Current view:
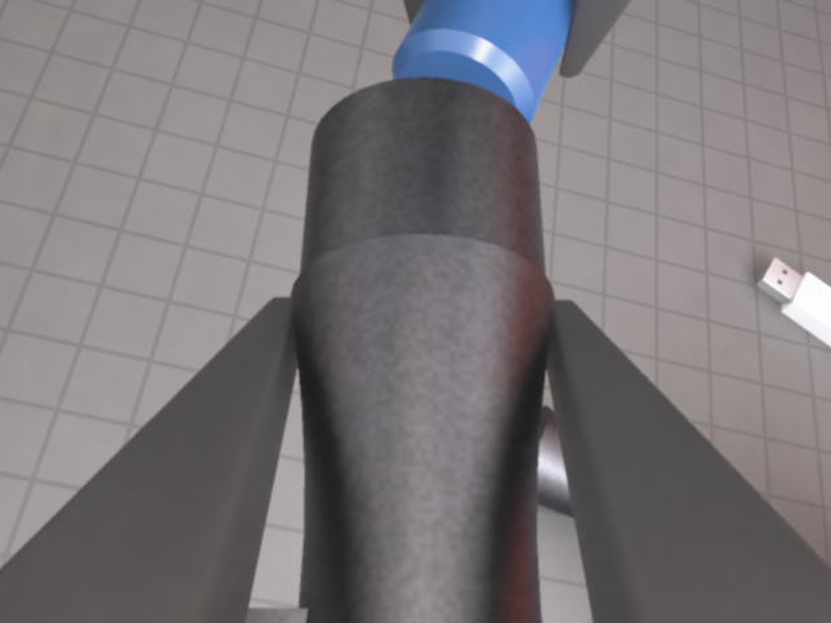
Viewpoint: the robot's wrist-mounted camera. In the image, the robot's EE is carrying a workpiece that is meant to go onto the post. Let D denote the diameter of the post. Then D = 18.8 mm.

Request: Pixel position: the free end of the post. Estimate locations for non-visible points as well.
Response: x=457, y=100

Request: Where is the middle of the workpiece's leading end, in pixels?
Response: x=423, y=155

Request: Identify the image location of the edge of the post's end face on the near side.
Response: x=477, y=60

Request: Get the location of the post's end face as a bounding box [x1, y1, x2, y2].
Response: [399, 50, 516, 146]

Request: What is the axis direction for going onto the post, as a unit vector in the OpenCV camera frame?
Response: [0.37, -0.81, 0.46]

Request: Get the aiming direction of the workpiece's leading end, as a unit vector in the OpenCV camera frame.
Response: [0.01, -0.88, 0.47]

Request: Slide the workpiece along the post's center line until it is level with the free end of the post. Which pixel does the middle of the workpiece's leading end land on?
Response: x=457, y=89

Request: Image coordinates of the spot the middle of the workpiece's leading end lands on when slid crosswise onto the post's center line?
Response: x=424, y=166

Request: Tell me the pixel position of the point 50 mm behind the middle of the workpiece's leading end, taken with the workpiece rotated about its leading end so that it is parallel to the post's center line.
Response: x=217, y=563

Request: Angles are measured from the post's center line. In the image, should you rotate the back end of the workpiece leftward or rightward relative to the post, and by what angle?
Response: Leftward, 20.5°

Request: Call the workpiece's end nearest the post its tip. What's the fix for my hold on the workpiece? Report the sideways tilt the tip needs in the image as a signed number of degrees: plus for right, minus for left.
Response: 20.5°

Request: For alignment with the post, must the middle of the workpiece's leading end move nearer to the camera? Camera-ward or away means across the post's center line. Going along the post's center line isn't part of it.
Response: No

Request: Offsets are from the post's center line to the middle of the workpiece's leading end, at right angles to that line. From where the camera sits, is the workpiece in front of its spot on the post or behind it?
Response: in front
